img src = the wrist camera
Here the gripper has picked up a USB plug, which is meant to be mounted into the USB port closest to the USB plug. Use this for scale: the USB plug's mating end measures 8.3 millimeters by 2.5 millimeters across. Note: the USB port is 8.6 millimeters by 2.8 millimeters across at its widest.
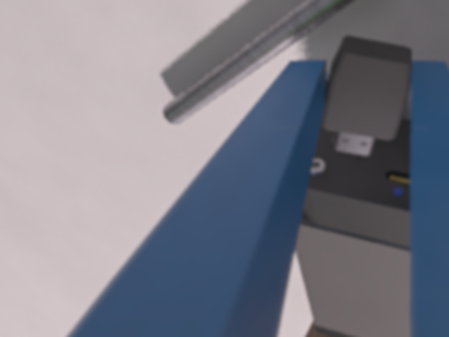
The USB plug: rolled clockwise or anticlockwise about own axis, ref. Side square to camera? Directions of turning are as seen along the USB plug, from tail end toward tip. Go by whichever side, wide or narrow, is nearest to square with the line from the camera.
anticlockwise
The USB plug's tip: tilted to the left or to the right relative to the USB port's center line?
left
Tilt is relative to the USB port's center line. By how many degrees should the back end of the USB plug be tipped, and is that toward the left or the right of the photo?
16°, toward the left.
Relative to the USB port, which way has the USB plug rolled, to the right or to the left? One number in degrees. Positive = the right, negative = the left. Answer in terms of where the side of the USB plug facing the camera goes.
18
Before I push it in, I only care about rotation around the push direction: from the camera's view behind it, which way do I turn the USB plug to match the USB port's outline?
Clockwise
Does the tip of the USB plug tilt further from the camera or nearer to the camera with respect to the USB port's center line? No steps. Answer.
further
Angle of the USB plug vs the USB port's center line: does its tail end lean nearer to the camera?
yes
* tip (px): (352, 149)
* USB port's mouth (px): (404, 178)
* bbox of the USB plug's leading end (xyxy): [331, 142, 372, 156]
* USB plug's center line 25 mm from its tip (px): (376, 52)
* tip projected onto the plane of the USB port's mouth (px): (357, 181)
